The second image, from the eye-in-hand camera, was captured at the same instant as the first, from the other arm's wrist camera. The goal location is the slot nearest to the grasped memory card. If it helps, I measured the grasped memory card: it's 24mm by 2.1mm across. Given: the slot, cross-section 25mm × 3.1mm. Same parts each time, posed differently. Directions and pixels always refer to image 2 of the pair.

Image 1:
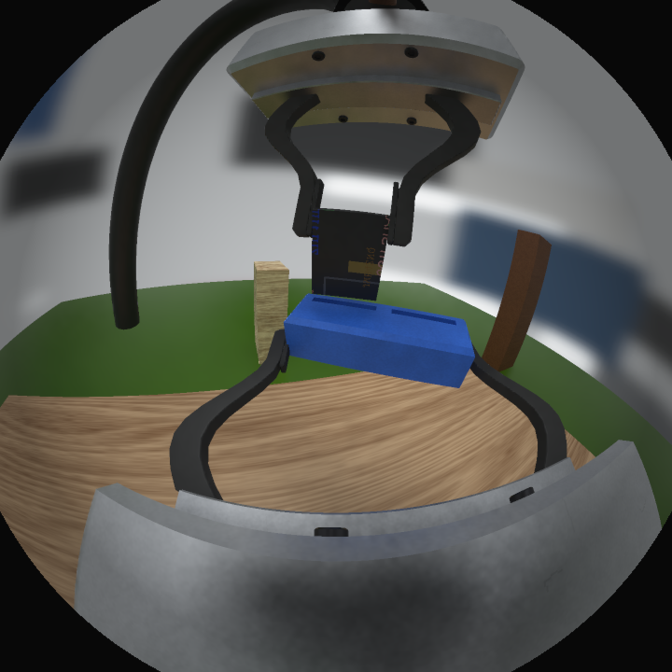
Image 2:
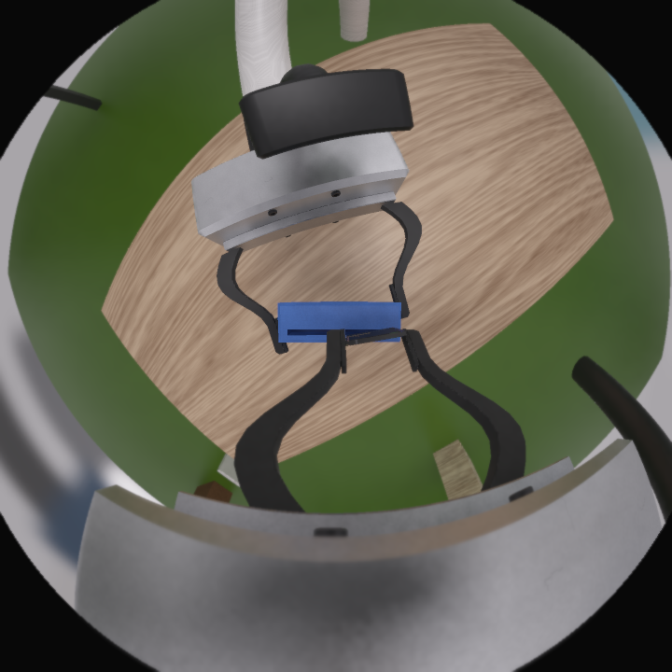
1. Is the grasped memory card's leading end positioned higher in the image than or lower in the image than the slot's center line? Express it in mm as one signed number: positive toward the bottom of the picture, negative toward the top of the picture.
0.1
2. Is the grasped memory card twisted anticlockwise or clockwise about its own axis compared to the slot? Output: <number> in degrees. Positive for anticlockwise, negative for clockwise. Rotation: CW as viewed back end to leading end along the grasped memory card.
10
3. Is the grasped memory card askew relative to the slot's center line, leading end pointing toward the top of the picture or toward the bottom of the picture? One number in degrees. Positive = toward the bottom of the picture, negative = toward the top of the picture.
5
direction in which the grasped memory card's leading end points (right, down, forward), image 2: [0.07, -0.07, 0.99]

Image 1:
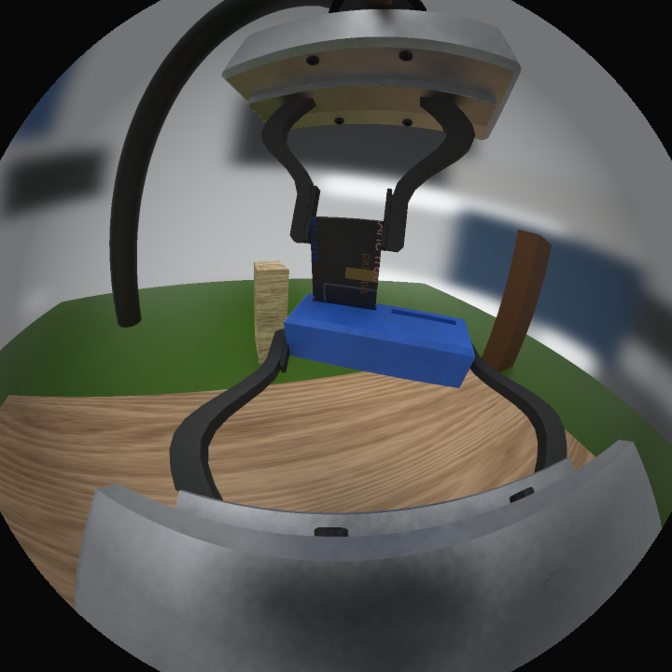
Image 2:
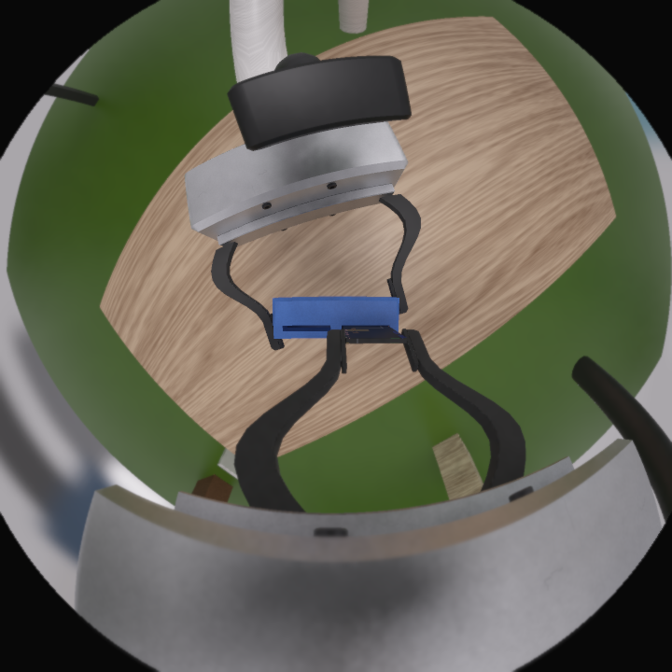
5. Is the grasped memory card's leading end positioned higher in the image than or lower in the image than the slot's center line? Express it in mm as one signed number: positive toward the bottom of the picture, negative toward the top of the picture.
0.0
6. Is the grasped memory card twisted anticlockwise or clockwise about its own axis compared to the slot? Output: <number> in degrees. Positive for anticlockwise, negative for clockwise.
0
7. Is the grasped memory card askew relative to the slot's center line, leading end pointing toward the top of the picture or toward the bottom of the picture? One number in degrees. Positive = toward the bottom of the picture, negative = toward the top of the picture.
0
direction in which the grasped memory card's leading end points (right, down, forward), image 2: [-0.01, -0.19, 0.98]

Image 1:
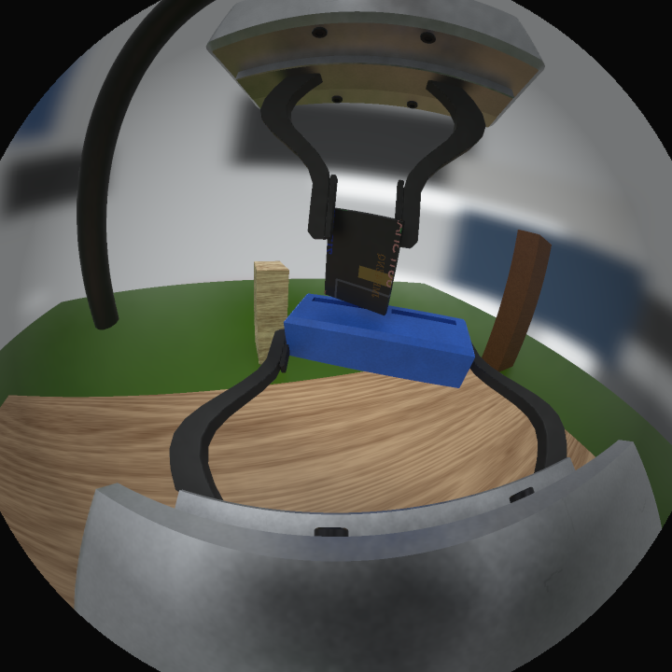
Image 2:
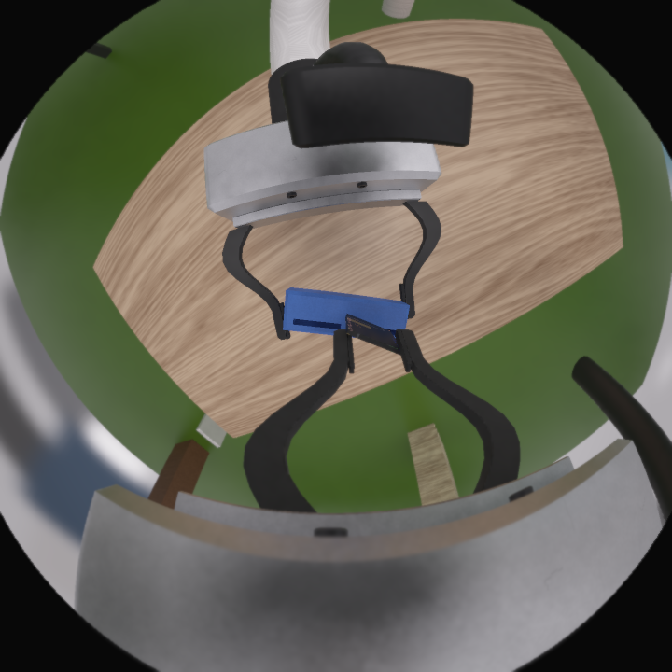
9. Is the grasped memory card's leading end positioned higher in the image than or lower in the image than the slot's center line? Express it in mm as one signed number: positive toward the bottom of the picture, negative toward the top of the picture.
-4.5
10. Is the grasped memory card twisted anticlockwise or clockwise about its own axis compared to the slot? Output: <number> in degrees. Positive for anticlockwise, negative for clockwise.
-14
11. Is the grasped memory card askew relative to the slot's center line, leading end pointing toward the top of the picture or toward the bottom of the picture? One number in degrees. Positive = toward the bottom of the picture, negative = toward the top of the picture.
1
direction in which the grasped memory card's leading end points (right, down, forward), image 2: [0.03, -0.28, 0.96]
